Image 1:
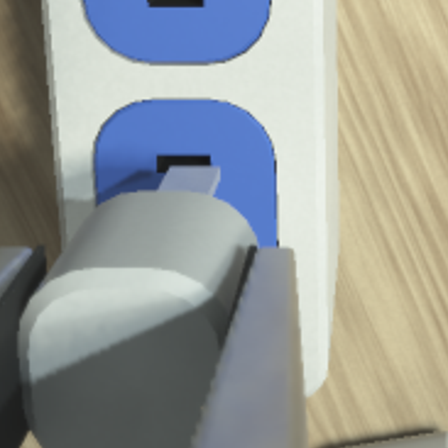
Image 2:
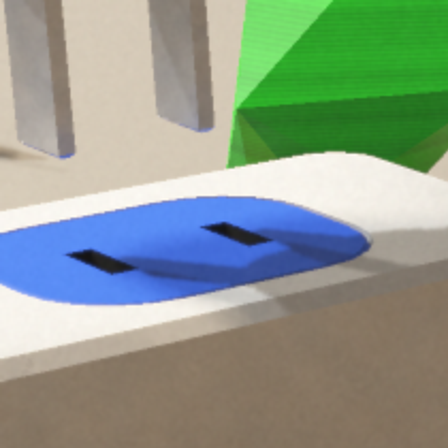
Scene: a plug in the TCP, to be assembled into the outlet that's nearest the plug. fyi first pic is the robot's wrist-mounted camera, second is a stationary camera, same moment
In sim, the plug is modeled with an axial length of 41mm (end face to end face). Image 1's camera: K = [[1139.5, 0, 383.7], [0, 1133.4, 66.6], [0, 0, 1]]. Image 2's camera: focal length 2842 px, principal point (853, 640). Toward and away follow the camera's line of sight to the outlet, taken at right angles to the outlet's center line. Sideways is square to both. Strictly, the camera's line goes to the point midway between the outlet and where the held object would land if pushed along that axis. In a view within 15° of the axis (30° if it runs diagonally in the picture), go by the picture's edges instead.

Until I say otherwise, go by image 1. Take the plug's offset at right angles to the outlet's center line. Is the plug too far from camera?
No

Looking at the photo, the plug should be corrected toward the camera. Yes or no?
No

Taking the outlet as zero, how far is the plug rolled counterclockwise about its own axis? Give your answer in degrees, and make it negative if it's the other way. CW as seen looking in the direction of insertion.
0

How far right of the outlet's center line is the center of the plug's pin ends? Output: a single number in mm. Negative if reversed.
2.0

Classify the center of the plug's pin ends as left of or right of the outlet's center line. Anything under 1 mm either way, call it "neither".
Right

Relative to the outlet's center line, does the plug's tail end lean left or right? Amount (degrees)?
Left, 1 degree
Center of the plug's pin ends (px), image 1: (198, 217)
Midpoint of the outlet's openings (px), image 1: (186, 207)
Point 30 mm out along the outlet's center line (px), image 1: (140, 309)
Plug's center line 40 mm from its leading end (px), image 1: (129, 377)
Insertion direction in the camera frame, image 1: [0.00, -0.26, 0.96]
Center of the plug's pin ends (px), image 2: (117, 138)
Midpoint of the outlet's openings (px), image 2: (170, 247)
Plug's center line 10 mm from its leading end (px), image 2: (107, 13)
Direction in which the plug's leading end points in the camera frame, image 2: [-0.02, 0.91, 0.42]
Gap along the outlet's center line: 8.8 mm
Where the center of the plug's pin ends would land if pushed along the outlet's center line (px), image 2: (125, 243)
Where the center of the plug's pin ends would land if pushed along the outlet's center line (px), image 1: (208, 192)

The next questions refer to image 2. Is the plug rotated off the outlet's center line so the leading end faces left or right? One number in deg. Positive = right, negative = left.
0
